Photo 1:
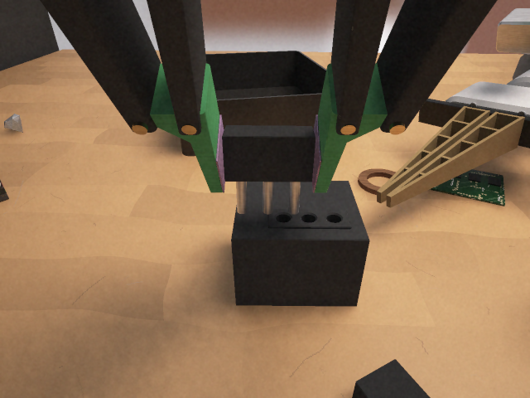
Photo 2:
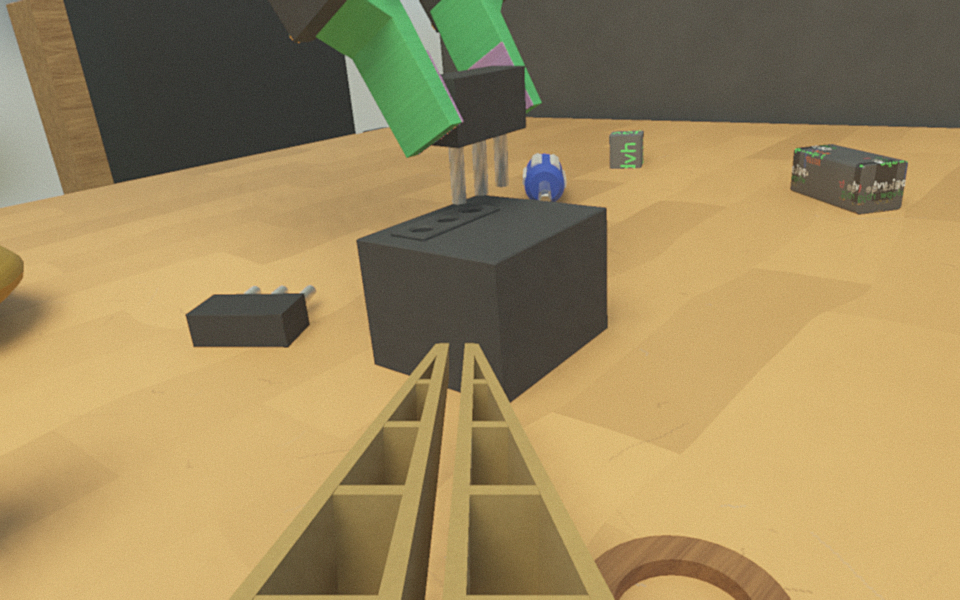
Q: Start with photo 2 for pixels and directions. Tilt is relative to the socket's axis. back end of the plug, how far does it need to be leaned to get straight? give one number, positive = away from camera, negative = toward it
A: +1.6°
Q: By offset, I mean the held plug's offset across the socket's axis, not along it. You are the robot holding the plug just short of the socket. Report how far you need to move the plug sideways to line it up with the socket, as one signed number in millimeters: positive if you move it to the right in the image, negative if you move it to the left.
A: -11.9 mm
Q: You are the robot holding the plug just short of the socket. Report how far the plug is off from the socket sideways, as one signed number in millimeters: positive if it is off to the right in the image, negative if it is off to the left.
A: +11.9 mm
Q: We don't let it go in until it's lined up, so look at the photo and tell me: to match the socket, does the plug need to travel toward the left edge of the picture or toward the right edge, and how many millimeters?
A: Toward the left edge, 11.9 mm
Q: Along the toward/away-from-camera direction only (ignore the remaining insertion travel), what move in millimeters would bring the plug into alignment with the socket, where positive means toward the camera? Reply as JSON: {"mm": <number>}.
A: {"mm": 15.1}
